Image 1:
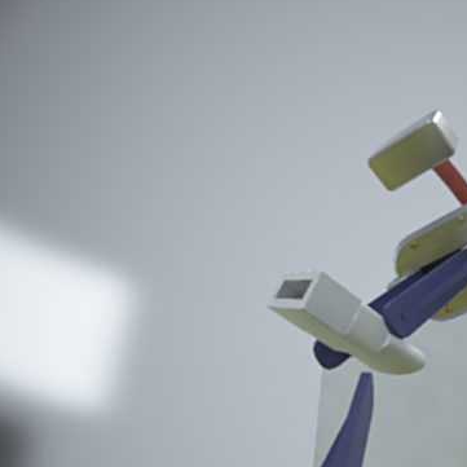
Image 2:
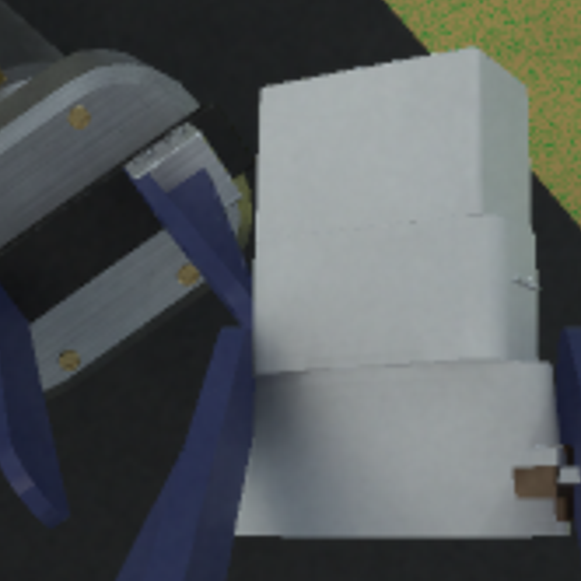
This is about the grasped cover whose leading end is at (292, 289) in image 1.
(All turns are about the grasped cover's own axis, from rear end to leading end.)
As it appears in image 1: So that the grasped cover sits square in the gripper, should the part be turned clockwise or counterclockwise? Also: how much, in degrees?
28 degrees counterclockwise
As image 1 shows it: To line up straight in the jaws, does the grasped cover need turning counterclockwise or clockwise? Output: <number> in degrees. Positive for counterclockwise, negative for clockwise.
28
